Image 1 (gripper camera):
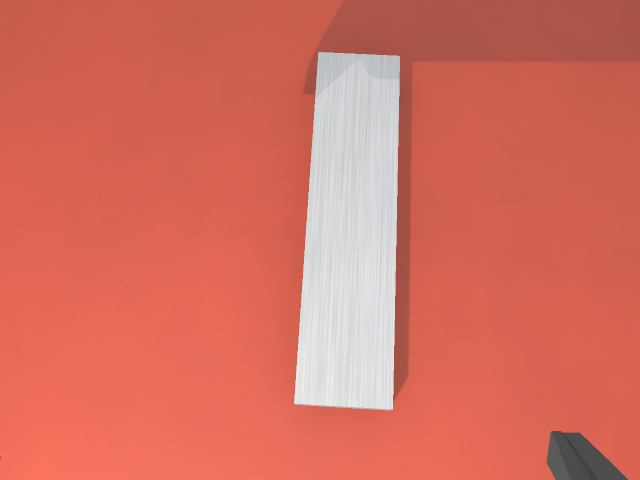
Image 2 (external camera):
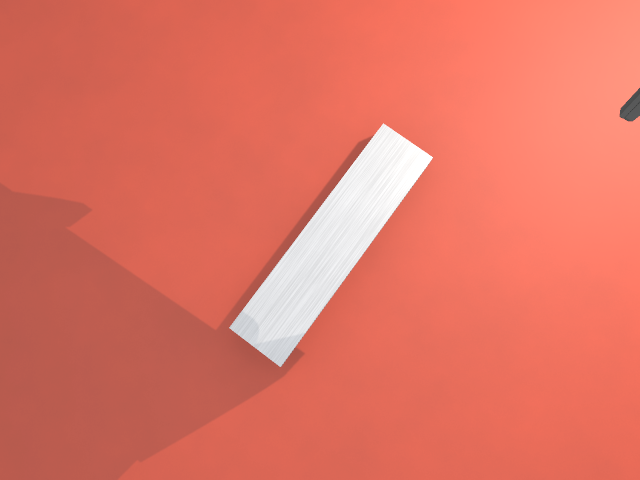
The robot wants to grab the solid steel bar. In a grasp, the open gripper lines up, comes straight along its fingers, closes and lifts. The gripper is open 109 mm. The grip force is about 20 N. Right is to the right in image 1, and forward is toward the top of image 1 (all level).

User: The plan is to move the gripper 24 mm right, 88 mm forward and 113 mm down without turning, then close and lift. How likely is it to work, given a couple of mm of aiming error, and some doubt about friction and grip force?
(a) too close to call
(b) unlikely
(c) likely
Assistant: a
